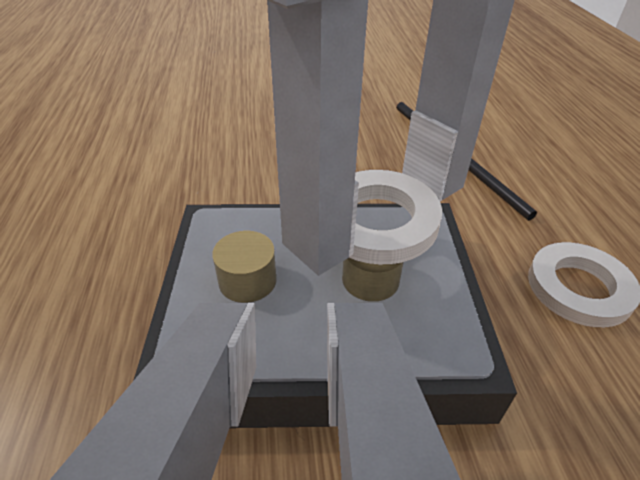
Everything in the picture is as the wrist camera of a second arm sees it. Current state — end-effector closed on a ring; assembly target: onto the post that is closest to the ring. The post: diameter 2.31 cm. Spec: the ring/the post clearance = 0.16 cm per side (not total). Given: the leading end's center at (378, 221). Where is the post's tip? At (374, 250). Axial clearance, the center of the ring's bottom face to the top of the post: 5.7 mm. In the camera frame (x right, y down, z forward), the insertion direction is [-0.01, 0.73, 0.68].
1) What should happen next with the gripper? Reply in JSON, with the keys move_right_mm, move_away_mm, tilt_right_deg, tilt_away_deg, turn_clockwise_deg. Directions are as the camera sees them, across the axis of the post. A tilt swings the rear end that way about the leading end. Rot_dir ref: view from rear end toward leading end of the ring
{"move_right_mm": -0.2, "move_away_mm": -10.3, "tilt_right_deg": 2, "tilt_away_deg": 2, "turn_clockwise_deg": 0}
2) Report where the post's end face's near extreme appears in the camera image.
(371, 272)
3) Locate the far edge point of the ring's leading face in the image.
(383, 184)
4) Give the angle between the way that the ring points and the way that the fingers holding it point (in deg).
2.6°
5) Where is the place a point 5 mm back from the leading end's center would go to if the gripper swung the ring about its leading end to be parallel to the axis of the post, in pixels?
(379, 211)
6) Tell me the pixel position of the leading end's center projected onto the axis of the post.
(375, 238)
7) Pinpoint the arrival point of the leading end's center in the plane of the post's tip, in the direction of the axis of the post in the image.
(377, 232)
